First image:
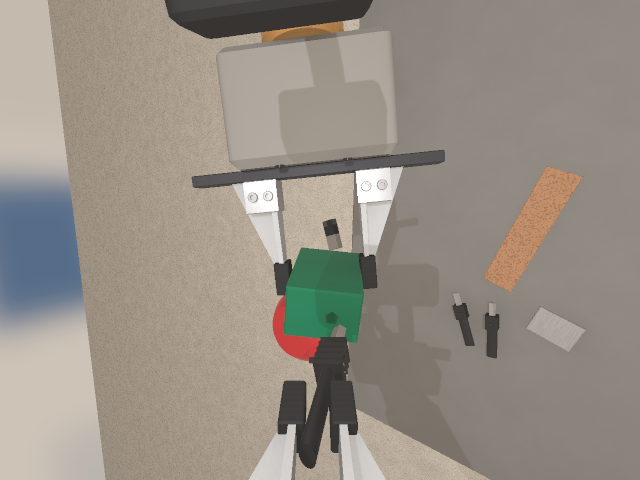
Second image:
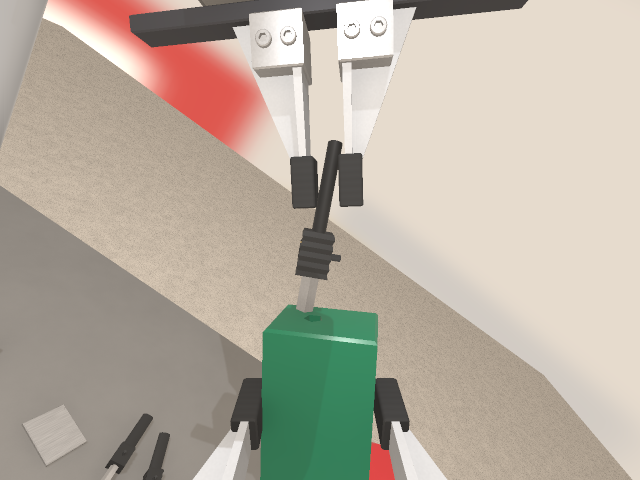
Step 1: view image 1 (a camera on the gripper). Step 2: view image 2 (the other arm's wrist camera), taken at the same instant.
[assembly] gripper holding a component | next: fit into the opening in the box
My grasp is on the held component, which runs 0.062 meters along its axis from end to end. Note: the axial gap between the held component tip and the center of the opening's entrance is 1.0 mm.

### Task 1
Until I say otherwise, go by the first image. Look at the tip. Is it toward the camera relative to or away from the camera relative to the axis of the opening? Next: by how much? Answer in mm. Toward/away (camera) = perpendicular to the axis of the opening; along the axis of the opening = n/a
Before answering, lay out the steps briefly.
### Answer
The first image: tip at (340, 329), opening at (331, 318)
The second image: tip at (304, 309), opening at (313, 318)
Let g be the gap along the axis, d the offset away from the first image's camera, and s the offset to the right in the first image
s ≈ 4.4 mm
In the first image it looks 5.0 mm out along the axis: 0.54 g + 0.84 d - 0.02 s = 5.0
In the second image it looks 3.1 mm out along the axis: 0.93 g + 0.36 d + 0.05 s = 3.1
Solving: g = 1.0 mm, d = 5.4 mm
So: Away, 5.4 mm

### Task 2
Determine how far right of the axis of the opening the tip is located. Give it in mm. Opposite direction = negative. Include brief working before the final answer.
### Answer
Tip at (340, 329), opening at (331, 318)
Gap along the axis ≈ 1.0 mm
Pushed straight in, it lands at (340, 328)
Its miss has a component of 9.2 px right
Scale that way ≈ 2.09 px/mm
Offset = 9.2 / 2.09 = 4.4 mm
So: 4.4

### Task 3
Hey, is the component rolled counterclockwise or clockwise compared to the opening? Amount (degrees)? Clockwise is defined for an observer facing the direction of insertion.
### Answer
Counterclockwise, 14 degrees

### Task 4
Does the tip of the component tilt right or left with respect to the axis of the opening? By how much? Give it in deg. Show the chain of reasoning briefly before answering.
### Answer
Tip at (340, 329)
50 mm back along its center line: (316, 420)
If it were straight, that would be at (338, 420)
The difference has a component of 21.9 px left
At about 3.05 px/mm, that's 21.9 / 3.05 = 7.2 mm
Its tail end leans asin(7.2 / 50) = 8° that way, so its tip points right
So: Right, 8 degrees
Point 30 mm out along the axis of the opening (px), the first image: (328, 361)
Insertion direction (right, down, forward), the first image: [0.07, -0.32, 0.95]
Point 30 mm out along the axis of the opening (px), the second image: (316, 235)
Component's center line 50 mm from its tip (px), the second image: (328, 177)
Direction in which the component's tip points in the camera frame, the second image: [-0.18, 0.98, 0.11]
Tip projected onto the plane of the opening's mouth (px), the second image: (304, 312)
